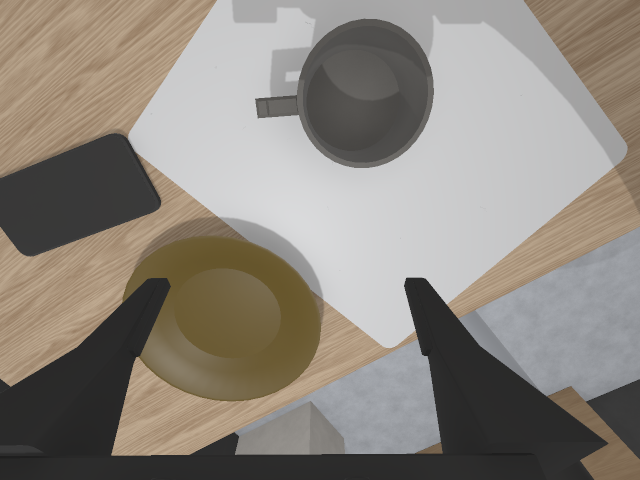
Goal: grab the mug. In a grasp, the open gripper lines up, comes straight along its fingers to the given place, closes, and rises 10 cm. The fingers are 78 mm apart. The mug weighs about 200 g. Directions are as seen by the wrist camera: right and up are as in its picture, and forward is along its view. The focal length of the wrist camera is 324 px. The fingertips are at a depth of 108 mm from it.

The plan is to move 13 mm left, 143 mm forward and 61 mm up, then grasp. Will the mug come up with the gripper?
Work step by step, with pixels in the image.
Open fingertips: (239, 179) and (339, 179)
Their height above the table: 40 mm
Way in: clear.
Between the pads: nothing. They close 16 mm to the side of it.
Answer: No.

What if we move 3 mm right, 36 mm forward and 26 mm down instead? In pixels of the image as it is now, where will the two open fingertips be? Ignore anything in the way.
(215, 330) and (390, 329)

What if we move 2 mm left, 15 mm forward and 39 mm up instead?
(181, 173) and (388, 173)

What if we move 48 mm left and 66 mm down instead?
(23, 479) and (259, 478)

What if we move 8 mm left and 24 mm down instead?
(146, 354) and (381, 353)

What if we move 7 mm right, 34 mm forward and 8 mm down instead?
(222, 289) and (400, 289)

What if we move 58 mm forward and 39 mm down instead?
(222, 344) and (375, 343)

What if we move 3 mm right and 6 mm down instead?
(177, 299) and (412, 299)

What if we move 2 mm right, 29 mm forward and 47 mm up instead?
(206, 160) and (390, 160)
